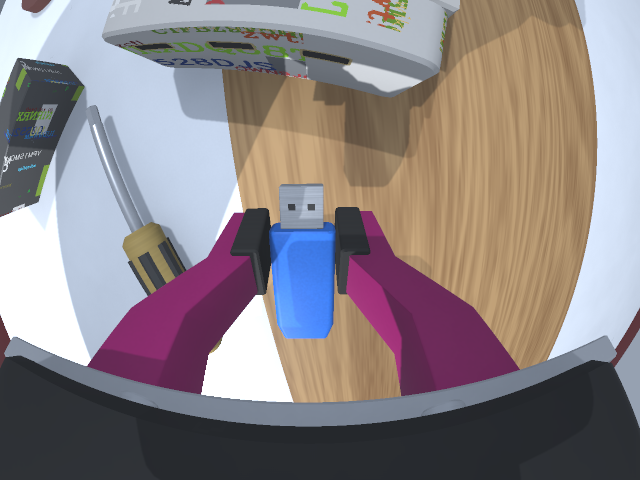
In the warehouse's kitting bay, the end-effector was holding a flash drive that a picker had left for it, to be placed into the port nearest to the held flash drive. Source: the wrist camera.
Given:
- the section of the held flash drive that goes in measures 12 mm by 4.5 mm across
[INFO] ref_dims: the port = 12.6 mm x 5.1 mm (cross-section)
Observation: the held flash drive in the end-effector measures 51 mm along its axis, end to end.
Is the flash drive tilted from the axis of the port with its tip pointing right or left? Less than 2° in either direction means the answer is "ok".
left

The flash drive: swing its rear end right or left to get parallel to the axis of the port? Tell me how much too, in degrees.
12° left

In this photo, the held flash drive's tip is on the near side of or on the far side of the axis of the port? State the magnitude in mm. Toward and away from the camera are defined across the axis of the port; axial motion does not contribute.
0.5 mm to the near side

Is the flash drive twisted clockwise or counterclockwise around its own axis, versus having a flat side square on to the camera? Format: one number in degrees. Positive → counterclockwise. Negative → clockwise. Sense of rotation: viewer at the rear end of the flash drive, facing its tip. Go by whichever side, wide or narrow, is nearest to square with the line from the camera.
+3
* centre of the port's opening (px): [325, 57]
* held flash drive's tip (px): [301, 184]
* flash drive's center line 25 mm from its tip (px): [303, 267]
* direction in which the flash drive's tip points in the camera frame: [0.00, -0.93, -0.36]
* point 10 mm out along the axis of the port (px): [318, 90]
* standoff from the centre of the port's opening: 36.4 mm
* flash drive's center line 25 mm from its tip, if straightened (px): [286, 266]
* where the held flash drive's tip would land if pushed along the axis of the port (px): [328, 57]
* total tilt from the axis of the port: 12°
